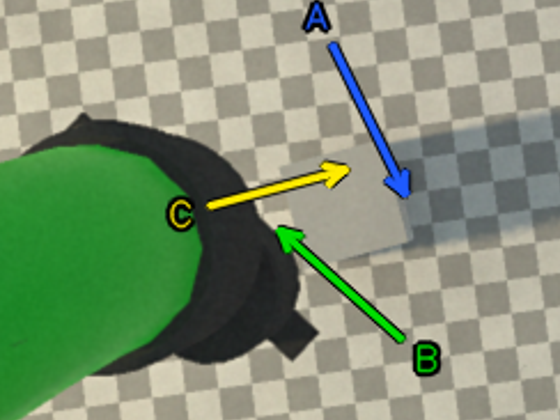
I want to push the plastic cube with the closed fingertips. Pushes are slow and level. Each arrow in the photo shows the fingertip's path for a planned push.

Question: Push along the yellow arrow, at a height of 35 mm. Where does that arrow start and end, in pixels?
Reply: From (210, 205) to (344, 169)

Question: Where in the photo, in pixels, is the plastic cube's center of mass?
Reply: (348, 203)

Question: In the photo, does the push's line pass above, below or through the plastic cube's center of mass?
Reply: Above it

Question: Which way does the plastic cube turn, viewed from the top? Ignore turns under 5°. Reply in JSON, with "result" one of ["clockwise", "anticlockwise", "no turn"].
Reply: {"result": "clockwise"}
